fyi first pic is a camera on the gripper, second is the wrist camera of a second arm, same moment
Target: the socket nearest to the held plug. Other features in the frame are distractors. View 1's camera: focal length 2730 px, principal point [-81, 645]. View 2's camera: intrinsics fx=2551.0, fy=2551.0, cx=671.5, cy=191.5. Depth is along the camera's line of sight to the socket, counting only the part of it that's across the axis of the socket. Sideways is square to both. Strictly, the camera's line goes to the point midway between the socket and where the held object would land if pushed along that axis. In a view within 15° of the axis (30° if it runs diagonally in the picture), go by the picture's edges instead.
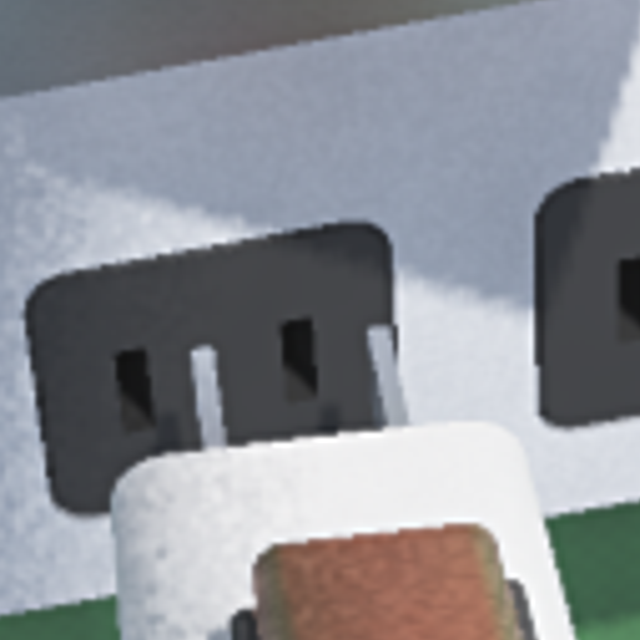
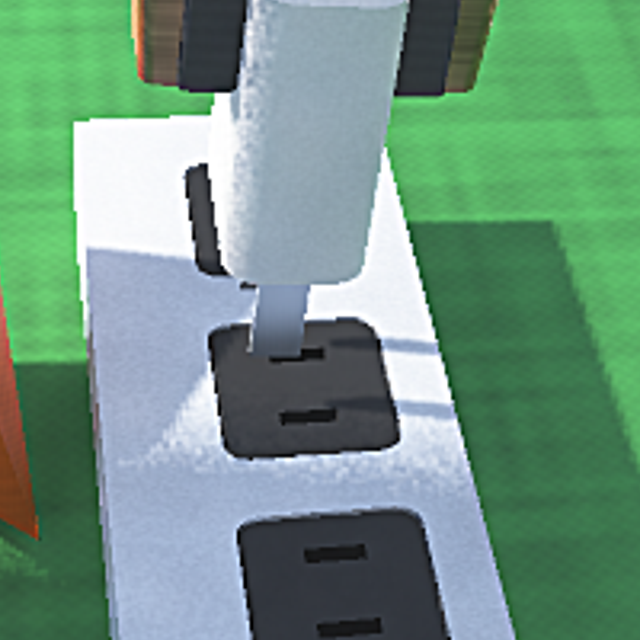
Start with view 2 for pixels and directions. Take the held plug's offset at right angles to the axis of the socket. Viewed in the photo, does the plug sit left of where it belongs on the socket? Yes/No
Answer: Yes
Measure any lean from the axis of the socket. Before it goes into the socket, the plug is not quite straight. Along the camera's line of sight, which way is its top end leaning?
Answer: Toward the camera
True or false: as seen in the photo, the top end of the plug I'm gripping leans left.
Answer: False
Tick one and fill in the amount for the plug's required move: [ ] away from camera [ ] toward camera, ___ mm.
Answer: Toward camera, 4 mm
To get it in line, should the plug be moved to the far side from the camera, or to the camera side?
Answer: To the camera side, 4 mm.
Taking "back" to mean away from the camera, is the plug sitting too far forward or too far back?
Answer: too far back
